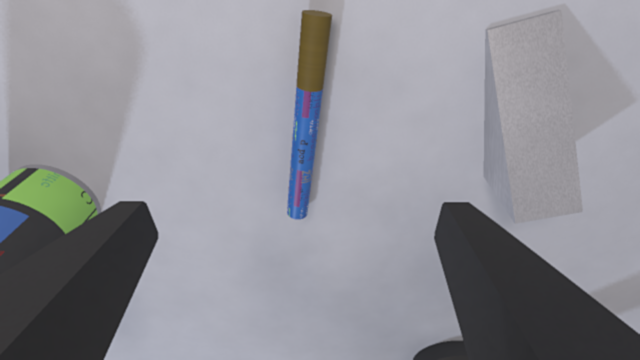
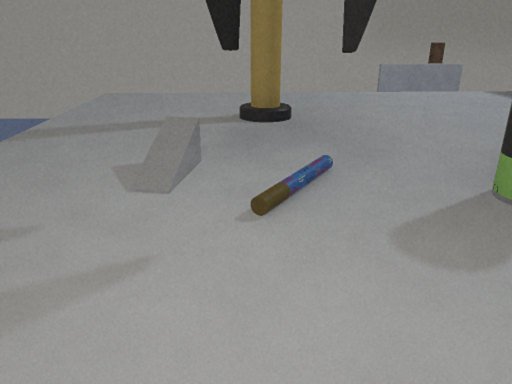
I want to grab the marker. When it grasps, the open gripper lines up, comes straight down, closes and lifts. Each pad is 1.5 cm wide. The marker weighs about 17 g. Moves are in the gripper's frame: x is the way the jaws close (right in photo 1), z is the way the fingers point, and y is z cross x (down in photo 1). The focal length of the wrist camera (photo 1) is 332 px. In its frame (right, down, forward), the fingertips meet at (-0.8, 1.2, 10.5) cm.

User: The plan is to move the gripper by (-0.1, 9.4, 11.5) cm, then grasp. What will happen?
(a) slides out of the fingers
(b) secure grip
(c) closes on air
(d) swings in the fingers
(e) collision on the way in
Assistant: b
